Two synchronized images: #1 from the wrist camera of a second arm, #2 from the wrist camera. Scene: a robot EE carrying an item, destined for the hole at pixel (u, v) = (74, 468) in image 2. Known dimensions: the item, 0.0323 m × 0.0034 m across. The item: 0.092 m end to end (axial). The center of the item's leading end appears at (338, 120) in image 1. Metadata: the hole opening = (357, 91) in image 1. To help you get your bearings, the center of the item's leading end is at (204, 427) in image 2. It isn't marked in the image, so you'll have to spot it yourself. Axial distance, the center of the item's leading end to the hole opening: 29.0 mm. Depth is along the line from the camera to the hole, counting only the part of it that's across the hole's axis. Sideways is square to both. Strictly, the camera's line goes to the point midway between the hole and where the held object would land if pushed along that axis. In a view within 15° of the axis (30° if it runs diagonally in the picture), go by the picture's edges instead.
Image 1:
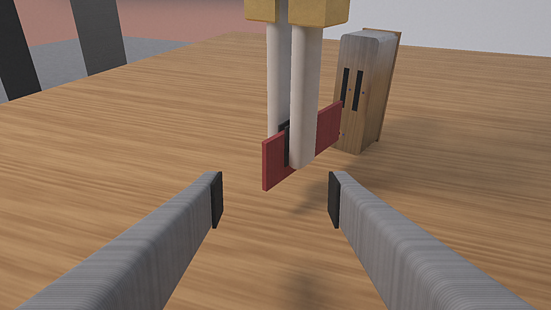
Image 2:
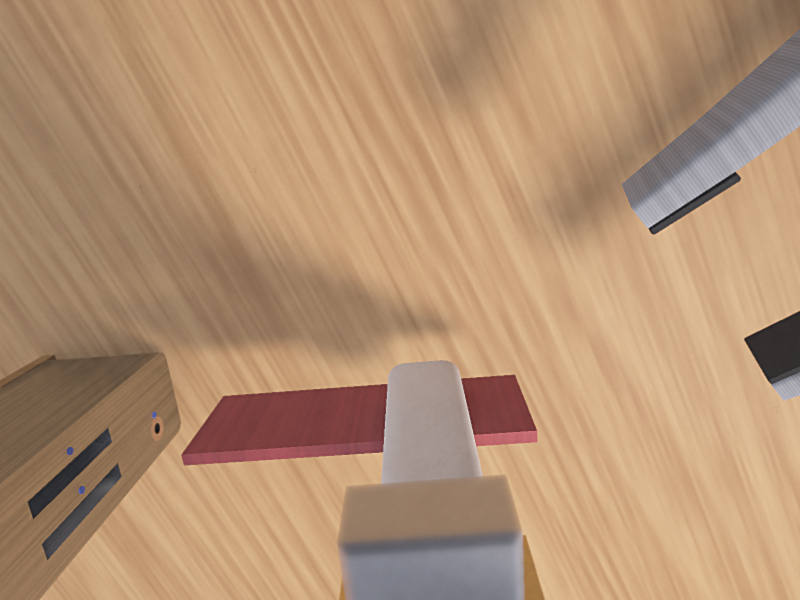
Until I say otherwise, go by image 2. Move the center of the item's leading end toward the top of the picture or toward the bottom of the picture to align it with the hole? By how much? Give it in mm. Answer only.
Down, 8.9 mm
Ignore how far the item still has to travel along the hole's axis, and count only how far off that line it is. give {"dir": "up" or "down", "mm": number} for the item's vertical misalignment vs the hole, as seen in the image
{"dir": "up", "mm": 8.9}
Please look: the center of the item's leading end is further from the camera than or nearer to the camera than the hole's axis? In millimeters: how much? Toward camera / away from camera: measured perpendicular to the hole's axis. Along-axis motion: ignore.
Further, 14.0 mm
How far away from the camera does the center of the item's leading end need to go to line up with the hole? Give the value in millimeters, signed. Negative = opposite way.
-14.0
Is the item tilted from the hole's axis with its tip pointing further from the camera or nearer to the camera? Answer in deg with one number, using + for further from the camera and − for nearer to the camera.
-0.4
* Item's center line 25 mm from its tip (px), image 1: (322, 130)
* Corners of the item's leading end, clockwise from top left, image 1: (339, 100), (343, 101), (338, 139), (334, 138)
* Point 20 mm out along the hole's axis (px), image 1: (346, 97)
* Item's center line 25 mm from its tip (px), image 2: (289, 421)
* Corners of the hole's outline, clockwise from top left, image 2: (27, 501), (108, 427), (112, 441), (33, 519)
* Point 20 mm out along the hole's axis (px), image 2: (147, 464)
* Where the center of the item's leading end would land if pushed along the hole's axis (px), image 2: (108, 433)
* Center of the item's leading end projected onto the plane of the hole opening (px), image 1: (355, 110)
